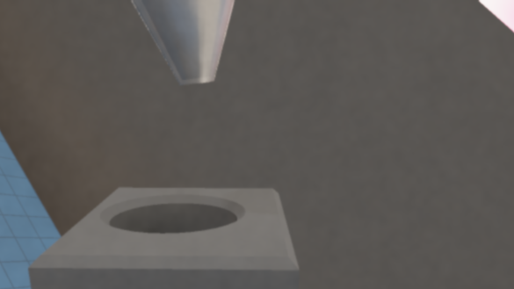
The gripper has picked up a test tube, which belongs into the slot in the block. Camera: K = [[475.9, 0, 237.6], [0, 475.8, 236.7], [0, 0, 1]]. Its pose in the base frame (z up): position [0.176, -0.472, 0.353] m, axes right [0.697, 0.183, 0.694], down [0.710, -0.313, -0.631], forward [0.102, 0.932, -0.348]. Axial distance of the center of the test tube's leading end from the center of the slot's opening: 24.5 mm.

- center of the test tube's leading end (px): (196, 82)
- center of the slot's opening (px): (173, 211)
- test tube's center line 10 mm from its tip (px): (188, 20)
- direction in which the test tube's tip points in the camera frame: [0.12, 0.93, 0.34]
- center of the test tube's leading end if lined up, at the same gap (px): (168, 82)
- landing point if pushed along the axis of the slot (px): (200, 218)
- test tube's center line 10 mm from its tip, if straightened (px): (195, 20)
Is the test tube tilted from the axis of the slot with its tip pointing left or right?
right
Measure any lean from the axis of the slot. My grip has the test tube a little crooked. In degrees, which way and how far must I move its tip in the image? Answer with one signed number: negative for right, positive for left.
7°
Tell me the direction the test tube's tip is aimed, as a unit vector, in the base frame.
[0.78, 0.05, -0.63]
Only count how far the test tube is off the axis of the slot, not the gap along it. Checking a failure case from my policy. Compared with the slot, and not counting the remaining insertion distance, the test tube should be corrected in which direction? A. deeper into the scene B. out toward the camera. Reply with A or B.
A
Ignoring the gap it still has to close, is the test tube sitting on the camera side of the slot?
Yes
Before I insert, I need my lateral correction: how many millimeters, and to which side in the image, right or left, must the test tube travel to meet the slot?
5 mm, left
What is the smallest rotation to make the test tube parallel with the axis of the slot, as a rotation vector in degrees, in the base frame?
[-2, 6, -2]
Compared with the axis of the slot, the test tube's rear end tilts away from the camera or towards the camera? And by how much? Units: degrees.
towards, 1 deg
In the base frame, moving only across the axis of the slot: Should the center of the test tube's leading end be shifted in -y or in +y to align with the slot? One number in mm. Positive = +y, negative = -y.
4
